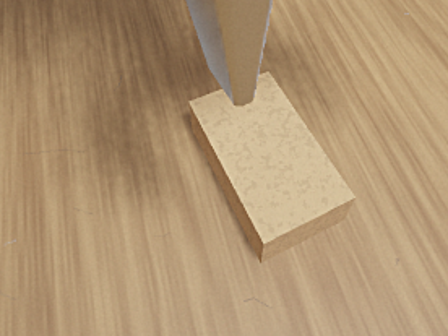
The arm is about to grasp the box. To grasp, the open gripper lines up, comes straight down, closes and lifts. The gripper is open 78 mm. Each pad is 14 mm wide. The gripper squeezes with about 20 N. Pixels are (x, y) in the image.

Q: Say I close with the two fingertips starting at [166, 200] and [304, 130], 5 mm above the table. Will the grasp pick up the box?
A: Yes.
